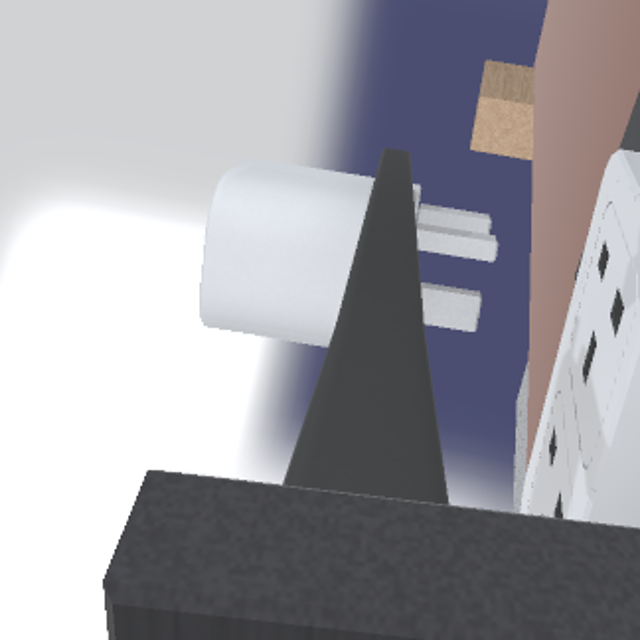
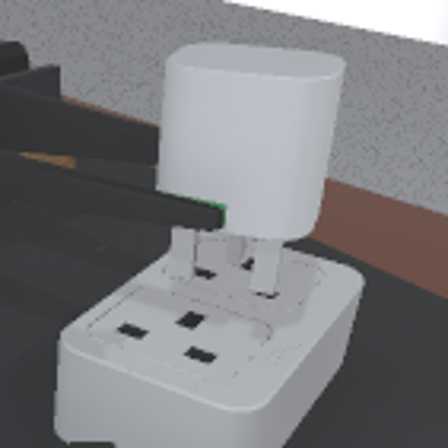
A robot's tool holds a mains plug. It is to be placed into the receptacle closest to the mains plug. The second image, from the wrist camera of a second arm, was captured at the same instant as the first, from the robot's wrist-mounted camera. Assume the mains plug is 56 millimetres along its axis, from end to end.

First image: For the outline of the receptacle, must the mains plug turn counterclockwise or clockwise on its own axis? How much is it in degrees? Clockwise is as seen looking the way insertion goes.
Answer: clockwise, 11.2 degrees
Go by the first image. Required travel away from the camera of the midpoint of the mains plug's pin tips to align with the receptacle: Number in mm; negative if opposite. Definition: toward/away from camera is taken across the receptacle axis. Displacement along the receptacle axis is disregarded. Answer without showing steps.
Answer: -10.3
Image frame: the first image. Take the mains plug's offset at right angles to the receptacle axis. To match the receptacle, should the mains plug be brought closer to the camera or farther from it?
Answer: Closer
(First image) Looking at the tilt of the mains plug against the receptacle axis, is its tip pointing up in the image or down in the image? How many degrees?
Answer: up, 1.2 degrees
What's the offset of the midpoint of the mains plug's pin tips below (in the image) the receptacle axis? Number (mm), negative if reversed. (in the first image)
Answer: -5.3
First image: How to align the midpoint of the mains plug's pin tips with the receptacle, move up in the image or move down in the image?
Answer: down
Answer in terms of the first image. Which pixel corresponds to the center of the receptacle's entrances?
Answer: (598, 326)
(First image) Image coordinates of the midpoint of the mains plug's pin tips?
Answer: (484, 279)
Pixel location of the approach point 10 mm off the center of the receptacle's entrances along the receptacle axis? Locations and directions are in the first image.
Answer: (548, 317)
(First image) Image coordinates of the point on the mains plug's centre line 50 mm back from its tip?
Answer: (255, 241)
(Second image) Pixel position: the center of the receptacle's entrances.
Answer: (180, 329)
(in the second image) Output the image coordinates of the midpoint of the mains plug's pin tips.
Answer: (229, 270)
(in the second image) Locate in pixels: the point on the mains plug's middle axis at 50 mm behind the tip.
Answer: (253, 82)
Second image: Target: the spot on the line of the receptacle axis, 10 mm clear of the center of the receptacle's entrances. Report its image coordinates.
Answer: (184, 299)
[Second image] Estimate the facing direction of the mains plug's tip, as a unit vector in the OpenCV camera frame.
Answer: [-0.01, 0.85, 0.53]
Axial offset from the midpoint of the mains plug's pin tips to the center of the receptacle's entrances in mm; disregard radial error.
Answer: 23.1 mm
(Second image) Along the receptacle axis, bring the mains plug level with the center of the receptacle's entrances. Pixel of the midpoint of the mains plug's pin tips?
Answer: (216, 342)
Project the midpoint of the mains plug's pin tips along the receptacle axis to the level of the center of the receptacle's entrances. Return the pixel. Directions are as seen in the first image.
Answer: (592, 299)
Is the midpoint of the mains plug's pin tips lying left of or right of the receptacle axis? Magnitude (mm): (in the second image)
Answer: right, 10.8 mm
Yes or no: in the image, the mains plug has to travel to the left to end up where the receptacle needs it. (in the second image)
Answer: Yes
